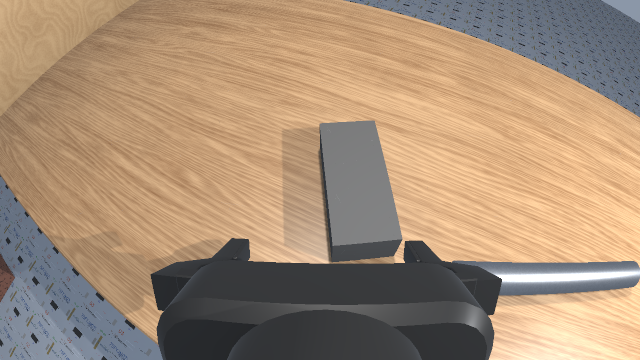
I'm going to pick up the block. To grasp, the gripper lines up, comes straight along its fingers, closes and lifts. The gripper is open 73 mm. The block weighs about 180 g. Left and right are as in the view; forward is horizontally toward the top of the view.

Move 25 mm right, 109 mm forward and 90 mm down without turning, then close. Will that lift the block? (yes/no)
yes

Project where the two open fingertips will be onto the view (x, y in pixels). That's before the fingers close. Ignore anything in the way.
(311, 171) and (394, 172)

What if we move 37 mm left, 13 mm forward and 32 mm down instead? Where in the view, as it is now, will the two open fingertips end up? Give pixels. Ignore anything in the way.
(202, 247) and (325, 252)

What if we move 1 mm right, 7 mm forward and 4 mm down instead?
(254, 238) and (402, 240)
